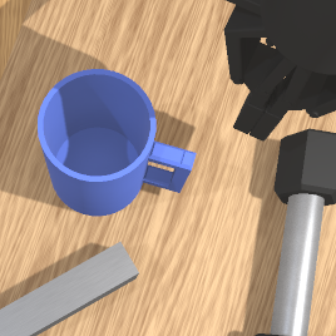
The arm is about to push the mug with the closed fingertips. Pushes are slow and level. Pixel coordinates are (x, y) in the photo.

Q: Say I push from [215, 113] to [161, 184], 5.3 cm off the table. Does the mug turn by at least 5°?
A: Yes.

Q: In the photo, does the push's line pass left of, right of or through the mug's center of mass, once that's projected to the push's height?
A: Right of it

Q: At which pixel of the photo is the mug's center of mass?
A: [105, 155]
